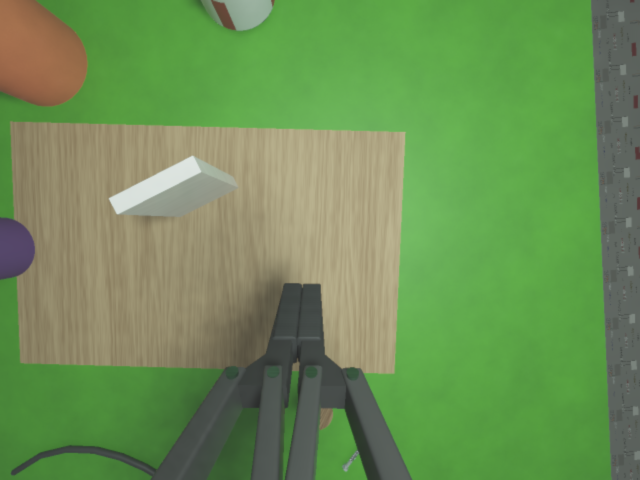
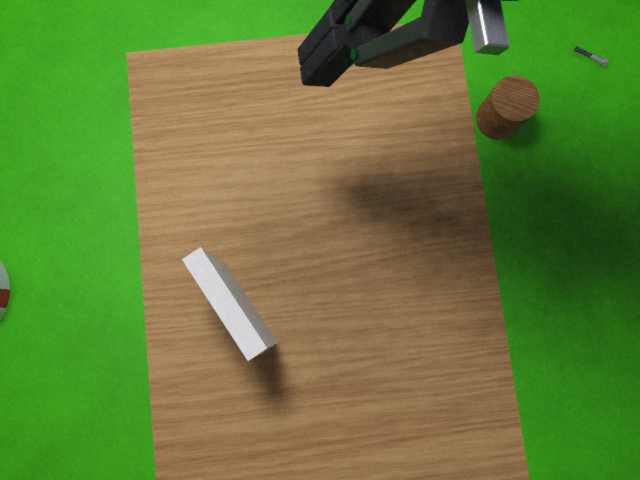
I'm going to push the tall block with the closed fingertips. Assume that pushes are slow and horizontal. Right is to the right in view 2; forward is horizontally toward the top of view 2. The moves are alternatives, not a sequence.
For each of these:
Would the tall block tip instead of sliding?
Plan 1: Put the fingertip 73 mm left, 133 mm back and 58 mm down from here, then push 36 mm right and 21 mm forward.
Yes.
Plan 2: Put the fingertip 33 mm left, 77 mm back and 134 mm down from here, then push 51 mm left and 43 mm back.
No.
